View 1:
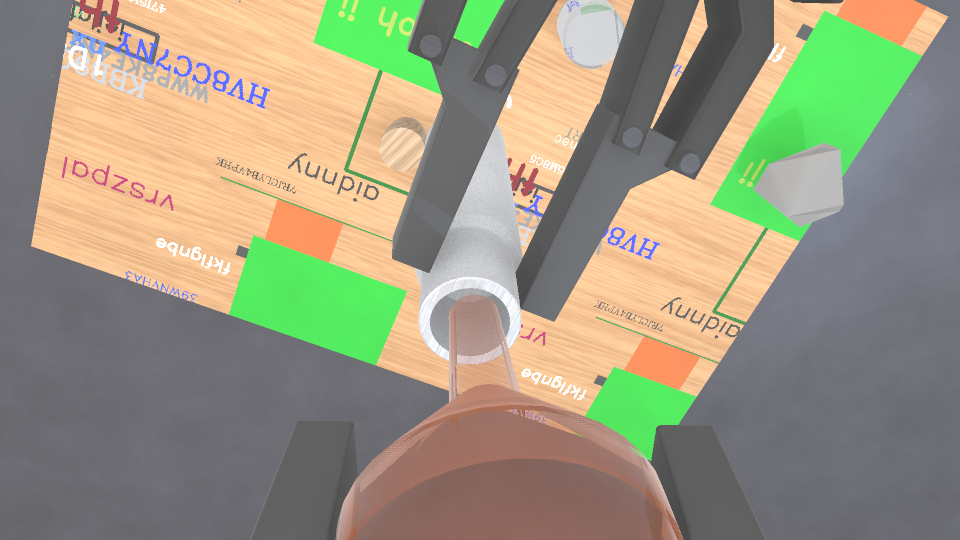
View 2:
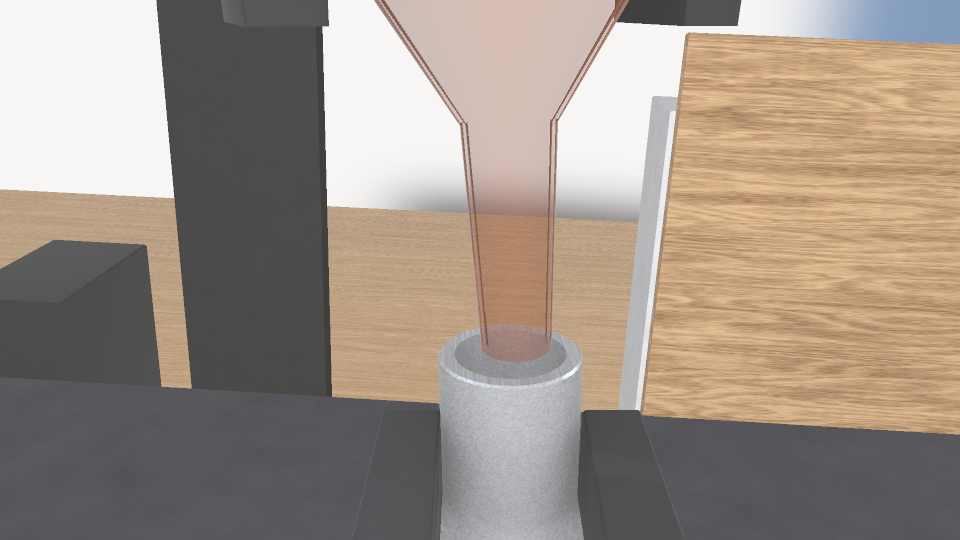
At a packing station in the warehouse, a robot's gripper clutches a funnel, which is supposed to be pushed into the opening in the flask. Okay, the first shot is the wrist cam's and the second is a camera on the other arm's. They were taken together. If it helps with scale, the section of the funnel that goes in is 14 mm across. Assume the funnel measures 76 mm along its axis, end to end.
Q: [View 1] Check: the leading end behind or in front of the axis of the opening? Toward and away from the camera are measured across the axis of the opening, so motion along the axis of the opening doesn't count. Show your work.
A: View 1: leading end at [473, 316], opening at [470, 322]
View 2: leading end at [516, 345], opening at [510, 352]
Let g be the gap along the axis, d the offset away from view 1's camera, and s the offset to the right in view 1
s ≈ 0.9 mm
In view 1 it looks -1.5 mm out along the axis: 0.53 g + 0.85 d = -1.5
In view 2 it looks 1.2 mm out along the axis: 0.9 g + 0.38 d - 0.21 s = 1.2
Solving: g = 3.1 mm, d = -3.7 mm
Answer: in front
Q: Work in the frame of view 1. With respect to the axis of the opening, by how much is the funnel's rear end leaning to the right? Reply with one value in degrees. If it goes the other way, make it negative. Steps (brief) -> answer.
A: Leading end at [473, 316]
50 mm back along its center line: [494, 468]
If it were straight, that would be at [479, 472]
The difference has a component of 14.7 px to the right
At about 5.93 px/mm, that's 14.7 / 5.93 = 2.5 mm
Its rear end leans asin(2.5 / 50) = 3° that way, so its leading end points to the left
Answer: 3
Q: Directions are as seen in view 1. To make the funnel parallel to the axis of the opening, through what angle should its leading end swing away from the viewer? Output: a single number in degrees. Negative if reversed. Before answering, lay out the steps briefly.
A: Leading end at [473, 316]
50 mm back along its center line: [494, 468]
If it were straight, that would be at [479, 472]
The difference has a component of 3.1 px toward the viewer
At about 4.51 px/mm, that's 3.1 / 4.51 = 0.7 mm
Its rear end leans asin(0.7 / 50) = 1° that way, so its leading end points away from the viewer
Answer: -1
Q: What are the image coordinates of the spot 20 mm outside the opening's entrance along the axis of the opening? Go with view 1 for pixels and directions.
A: [471, 374]
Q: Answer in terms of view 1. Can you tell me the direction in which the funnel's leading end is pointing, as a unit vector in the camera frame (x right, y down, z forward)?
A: [-0.08, -0.46, 0.89]
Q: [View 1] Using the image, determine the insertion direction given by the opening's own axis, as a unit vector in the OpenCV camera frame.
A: [-0.03, -0.47, 0.88]
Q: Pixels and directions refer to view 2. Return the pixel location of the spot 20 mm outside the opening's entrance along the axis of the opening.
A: [510, 237]
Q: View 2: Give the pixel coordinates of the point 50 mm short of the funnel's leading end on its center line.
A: [505, 18]
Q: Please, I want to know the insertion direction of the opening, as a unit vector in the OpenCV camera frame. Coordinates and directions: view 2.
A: [0.01, 0.94, 0.34]
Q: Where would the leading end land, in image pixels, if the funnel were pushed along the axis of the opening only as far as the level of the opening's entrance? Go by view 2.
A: [516, 362]
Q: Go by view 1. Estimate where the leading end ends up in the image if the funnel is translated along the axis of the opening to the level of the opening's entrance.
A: [473, 309]
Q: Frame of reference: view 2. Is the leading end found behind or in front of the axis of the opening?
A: in front
